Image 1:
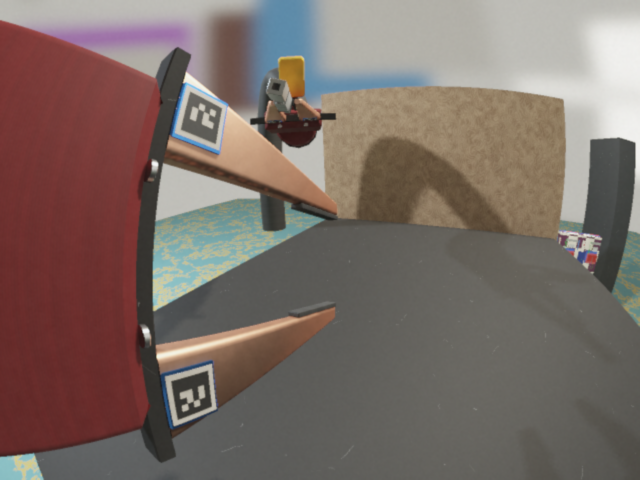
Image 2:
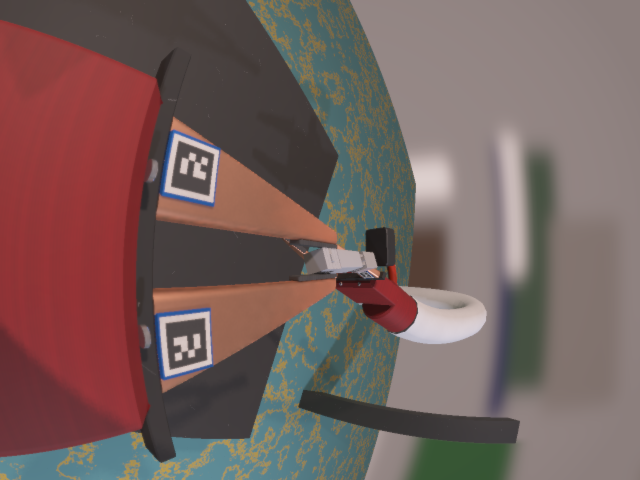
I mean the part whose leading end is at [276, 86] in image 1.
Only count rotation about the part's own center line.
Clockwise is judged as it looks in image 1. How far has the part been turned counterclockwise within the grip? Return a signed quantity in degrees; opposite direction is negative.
-18
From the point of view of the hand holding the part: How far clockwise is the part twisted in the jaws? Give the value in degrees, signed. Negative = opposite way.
-18
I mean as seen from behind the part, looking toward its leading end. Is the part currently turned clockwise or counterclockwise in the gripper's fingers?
Counterclockwise
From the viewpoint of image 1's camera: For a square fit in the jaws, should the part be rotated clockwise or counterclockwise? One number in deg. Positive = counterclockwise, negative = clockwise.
18
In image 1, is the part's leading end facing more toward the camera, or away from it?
Toward
